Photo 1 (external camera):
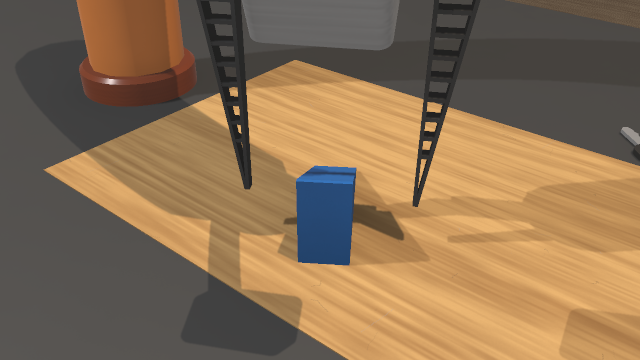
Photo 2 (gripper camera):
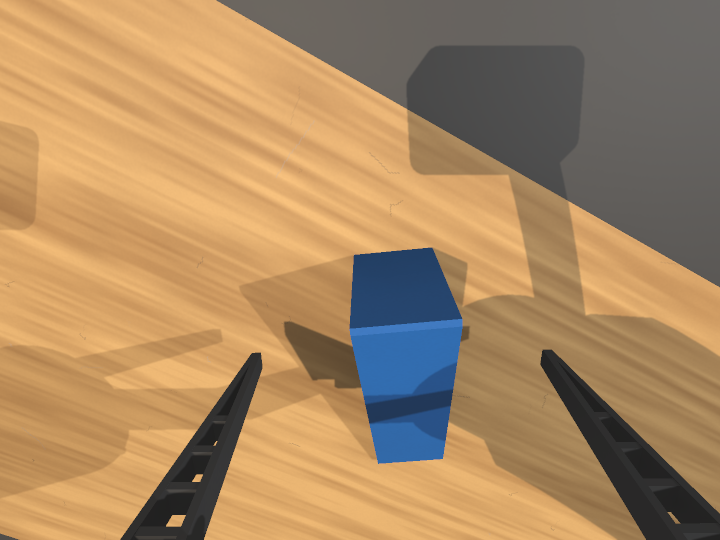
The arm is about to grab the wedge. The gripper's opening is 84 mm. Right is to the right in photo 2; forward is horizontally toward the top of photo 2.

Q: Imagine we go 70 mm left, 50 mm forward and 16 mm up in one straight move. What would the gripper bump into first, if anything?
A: The wedge
